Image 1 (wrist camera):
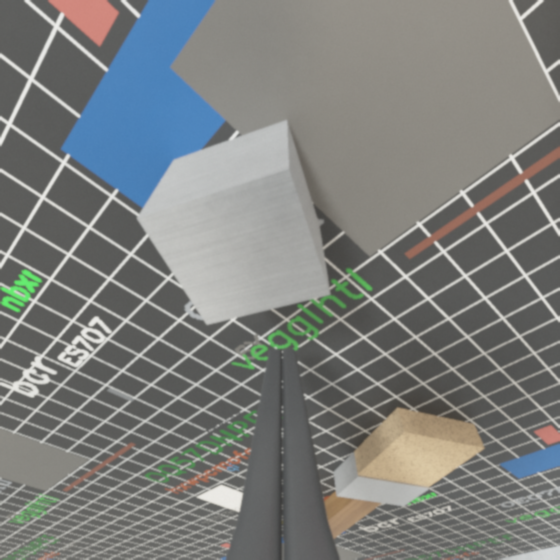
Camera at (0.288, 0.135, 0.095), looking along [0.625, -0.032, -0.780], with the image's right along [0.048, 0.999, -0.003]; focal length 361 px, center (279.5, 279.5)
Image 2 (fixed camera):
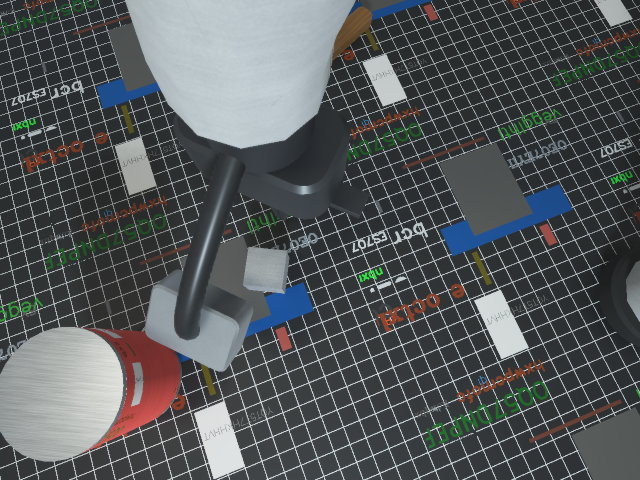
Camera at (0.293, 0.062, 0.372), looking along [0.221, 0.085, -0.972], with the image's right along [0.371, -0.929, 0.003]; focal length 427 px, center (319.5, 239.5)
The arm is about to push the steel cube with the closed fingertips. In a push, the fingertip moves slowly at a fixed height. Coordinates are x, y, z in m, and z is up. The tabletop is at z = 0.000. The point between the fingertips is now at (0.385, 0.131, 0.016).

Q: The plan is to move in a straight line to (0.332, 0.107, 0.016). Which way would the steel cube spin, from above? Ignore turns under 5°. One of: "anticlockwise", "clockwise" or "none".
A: clockwise
